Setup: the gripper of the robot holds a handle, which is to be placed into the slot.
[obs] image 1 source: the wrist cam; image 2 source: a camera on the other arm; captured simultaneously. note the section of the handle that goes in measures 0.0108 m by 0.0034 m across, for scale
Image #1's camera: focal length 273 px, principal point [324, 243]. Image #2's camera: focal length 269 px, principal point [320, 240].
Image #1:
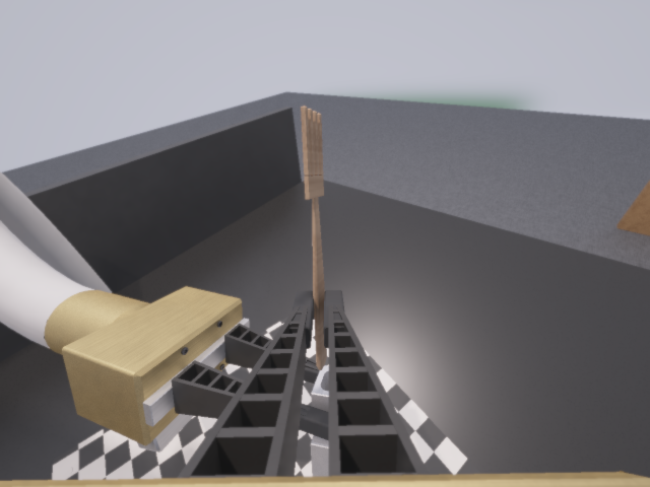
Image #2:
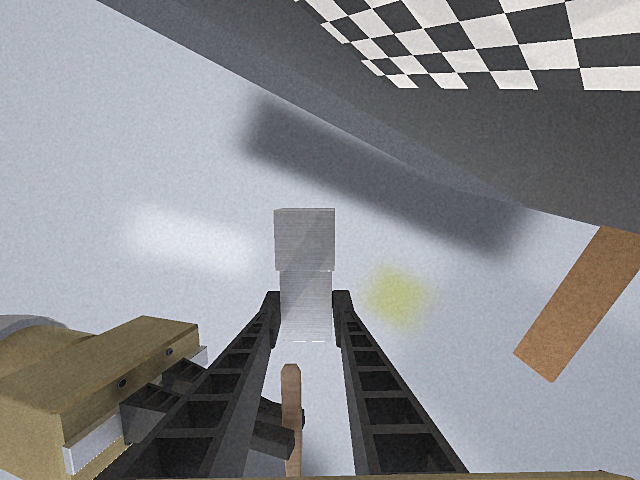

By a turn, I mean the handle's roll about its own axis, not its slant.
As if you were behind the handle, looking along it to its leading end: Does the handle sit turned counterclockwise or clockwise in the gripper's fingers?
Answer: clockwise
